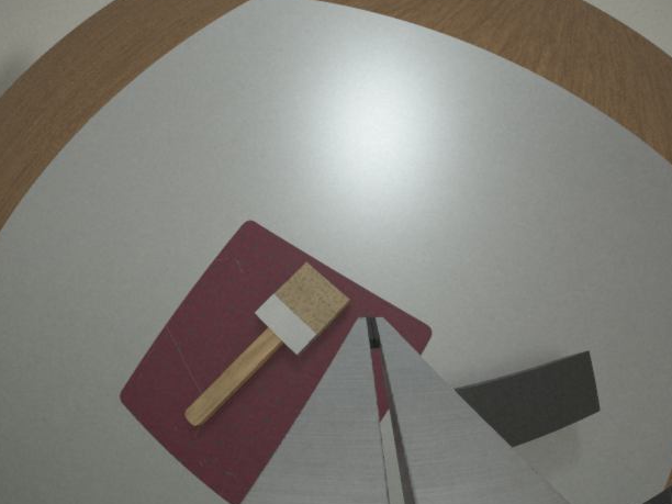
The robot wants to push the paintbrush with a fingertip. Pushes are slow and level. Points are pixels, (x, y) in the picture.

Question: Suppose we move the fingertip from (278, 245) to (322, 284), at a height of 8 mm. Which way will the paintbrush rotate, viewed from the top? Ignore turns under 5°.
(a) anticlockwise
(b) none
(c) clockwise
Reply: c
